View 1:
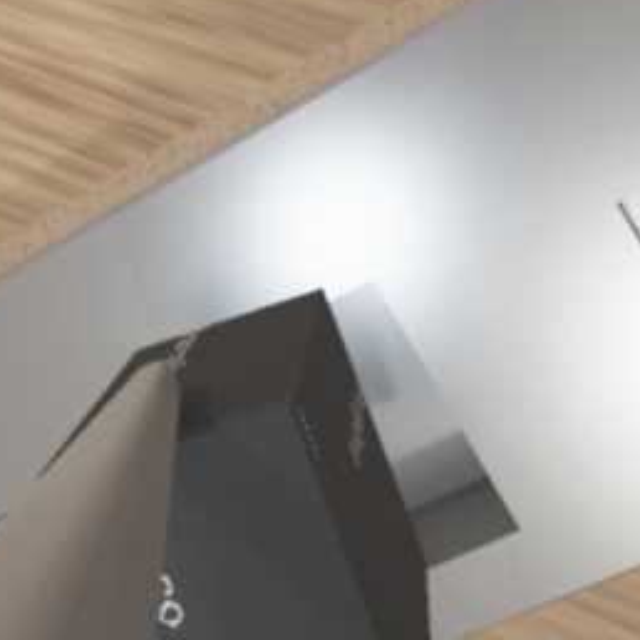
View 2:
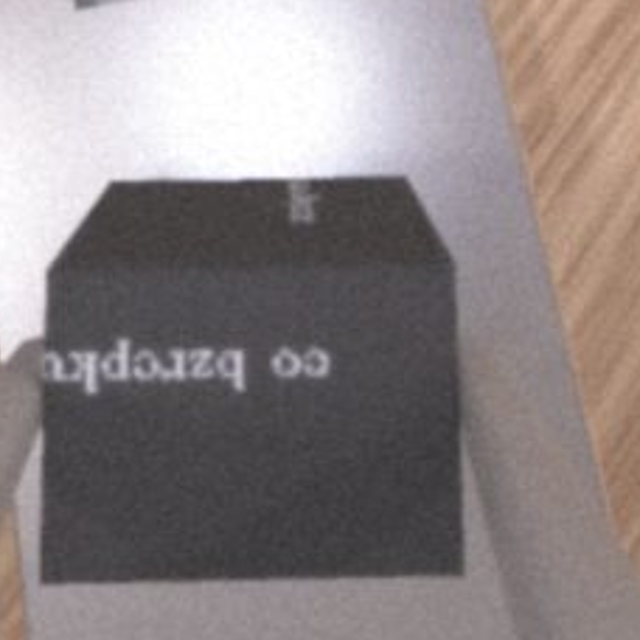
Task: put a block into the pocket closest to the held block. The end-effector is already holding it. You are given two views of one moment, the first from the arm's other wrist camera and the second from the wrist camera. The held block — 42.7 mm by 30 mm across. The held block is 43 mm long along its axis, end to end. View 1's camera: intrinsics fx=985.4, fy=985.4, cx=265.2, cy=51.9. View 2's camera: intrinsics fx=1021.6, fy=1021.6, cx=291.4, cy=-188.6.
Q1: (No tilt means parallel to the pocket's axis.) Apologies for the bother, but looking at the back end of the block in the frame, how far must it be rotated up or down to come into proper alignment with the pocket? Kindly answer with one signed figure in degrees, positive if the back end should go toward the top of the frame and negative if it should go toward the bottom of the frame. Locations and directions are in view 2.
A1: +7°
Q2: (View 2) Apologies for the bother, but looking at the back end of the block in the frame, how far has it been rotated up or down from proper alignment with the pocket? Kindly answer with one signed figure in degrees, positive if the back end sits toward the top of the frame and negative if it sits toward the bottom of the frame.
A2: -7°
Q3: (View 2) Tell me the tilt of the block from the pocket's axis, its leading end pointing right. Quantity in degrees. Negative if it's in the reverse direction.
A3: -1
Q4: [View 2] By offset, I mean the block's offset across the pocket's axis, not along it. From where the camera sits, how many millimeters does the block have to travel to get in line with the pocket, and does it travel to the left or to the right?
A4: 5.7 mm, to the left
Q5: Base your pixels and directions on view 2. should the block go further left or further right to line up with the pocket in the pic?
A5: further left
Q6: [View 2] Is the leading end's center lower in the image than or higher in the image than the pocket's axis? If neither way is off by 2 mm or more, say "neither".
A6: Higher
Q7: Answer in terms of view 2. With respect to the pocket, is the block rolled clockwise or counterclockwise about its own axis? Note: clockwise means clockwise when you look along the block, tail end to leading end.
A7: Clockwise
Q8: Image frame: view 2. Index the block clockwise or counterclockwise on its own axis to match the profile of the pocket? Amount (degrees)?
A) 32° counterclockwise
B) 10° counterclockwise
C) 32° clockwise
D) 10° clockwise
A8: B
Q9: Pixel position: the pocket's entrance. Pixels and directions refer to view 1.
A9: (360, 444)
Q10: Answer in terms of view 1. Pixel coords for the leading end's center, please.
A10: (280, 451)
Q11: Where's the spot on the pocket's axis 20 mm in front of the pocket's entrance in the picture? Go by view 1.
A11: (338, 513)
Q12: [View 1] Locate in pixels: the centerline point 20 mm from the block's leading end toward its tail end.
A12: (262, 519)
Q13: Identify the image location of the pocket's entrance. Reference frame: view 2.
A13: (222, 339)
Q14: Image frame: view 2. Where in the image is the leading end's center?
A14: (259, 284)
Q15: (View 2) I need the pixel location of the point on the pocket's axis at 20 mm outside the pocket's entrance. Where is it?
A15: (212, 376)
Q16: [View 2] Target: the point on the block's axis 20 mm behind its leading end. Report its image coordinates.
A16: (256, 337)
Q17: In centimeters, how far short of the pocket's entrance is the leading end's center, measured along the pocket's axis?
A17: 0.93 cm
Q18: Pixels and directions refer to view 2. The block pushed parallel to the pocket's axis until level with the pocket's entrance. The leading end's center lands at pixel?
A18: (261, 272)
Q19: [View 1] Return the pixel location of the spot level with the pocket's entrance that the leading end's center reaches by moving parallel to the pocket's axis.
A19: (293, 423)
